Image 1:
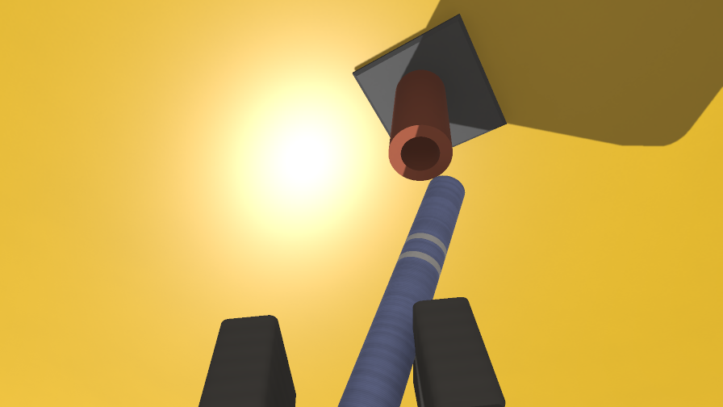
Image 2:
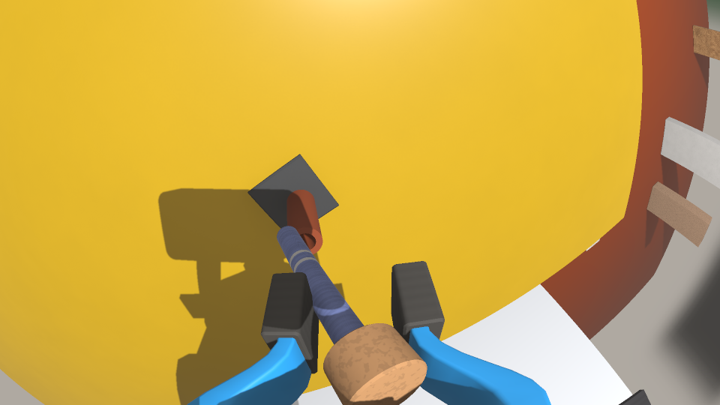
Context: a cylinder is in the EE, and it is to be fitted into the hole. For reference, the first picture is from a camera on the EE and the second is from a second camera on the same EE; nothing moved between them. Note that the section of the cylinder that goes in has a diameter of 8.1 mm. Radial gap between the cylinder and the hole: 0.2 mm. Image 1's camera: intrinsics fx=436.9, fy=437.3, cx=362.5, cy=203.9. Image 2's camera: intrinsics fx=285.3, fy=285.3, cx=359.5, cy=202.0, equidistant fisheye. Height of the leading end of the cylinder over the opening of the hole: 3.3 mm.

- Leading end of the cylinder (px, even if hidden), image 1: (446, 189)
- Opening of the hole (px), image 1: (420, 154)
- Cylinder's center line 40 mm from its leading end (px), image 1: (391, 345)
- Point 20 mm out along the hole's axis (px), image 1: (420, 208)
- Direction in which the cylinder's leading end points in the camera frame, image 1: [0.35, -0.63, 0.69]
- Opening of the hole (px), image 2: (305, 242)
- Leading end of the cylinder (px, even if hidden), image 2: (287, 235)
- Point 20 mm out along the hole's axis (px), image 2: (309, 276)
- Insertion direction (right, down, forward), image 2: [-0.23, -0.47, 0.85]
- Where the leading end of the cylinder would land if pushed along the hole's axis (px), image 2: (287, 230)
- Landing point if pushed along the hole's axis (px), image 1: (446, 181)
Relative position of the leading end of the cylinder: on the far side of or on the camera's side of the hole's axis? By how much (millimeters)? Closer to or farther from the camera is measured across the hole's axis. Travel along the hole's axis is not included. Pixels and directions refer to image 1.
Far side, 7.3 mm
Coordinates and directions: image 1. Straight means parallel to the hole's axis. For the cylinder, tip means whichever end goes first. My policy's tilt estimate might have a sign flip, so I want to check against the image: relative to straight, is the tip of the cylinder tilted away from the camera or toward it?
The tip is tilted toward the camera.
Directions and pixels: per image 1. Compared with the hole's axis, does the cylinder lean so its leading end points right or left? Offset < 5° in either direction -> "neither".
Right
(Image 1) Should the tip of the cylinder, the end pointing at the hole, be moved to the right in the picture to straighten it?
No
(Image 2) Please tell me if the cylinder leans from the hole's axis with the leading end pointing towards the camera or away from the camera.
Away
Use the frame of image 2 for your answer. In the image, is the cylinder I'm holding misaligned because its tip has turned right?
No
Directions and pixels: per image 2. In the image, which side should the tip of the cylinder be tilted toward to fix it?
Right
